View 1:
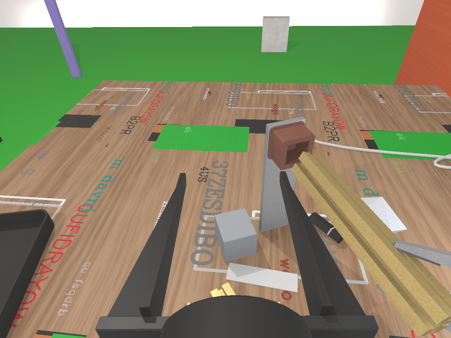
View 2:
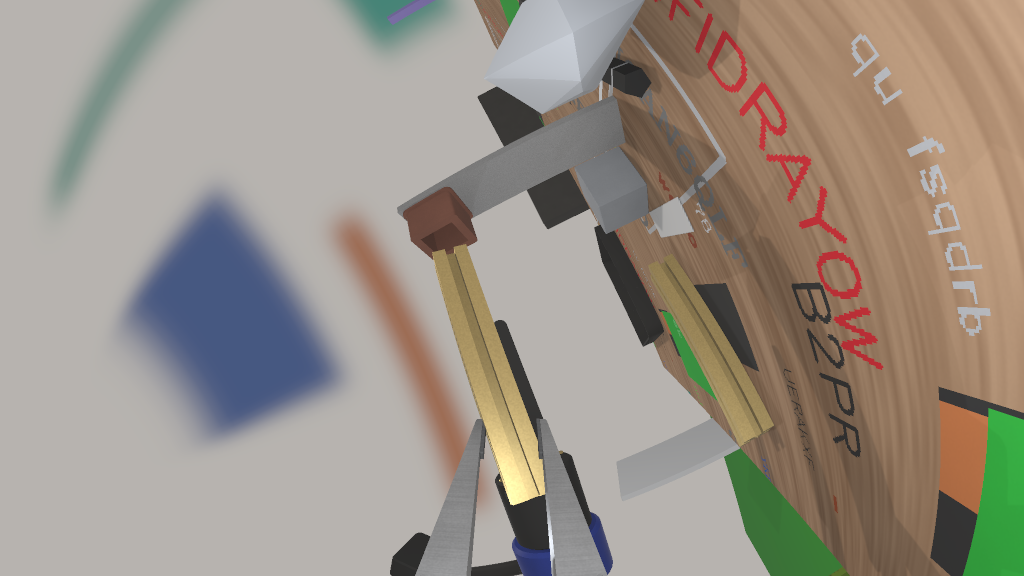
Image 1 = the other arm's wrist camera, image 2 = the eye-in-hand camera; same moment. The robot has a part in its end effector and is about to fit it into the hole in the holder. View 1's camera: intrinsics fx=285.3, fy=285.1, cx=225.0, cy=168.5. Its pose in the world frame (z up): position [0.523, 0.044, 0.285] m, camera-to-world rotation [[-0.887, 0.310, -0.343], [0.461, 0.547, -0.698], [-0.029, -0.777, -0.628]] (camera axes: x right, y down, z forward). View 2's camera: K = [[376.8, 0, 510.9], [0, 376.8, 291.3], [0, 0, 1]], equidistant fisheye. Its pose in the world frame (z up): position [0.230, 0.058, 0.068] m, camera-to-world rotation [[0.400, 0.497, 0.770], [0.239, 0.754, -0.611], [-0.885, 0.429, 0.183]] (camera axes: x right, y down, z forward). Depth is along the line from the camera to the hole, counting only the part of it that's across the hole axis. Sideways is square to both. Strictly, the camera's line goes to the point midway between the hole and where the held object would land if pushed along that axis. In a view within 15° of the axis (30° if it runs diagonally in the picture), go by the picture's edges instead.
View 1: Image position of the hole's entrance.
(297, 153)
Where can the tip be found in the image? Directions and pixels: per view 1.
(305, 162)
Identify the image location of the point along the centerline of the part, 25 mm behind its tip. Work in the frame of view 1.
(321, 181)
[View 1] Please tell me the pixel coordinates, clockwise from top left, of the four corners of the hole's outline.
(287, 145), (309, 140), (306, 160), (285, 165)
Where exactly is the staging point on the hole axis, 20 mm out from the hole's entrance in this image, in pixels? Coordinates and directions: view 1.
(309, 165)
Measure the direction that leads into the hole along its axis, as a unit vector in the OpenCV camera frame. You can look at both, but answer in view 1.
[-0.32, -0.59, 0.74]
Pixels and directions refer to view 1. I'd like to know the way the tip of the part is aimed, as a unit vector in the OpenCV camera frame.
[-0.30, -0.61, 0.73]
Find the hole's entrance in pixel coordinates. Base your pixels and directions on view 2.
(445, 239)
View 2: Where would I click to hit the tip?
(450, 258)
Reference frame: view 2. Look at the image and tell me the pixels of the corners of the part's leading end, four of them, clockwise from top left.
(432, 252), (466, 243), (467, 264), (435, 272)
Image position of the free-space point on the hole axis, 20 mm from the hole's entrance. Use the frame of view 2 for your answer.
(451, 265)
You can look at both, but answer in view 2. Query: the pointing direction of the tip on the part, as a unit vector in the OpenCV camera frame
[-0.33, -0.82, 0.47]
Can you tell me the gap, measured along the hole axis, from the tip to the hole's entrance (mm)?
15
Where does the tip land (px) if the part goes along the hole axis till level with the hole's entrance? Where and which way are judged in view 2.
(445, 240)
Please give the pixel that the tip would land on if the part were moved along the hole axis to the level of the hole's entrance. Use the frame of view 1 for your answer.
(296, 153)
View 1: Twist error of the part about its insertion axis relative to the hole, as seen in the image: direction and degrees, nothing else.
clockwise 25.3°
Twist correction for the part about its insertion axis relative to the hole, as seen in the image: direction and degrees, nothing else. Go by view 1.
counterclockwise 25.3°
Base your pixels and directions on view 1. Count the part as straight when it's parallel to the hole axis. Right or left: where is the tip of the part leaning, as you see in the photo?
right
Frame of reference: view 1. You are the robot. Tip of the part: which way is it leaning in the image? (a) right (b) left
a
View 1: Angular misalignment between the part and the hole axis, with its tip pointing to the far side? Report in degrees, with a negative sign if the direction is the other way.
-0.3
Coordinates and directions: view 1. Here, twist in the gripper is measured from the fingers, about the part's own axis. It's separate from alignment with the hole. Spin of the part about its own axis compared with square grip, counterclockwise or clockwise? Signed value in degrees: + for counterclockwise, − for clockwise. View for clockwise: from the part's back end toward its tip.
-3.4
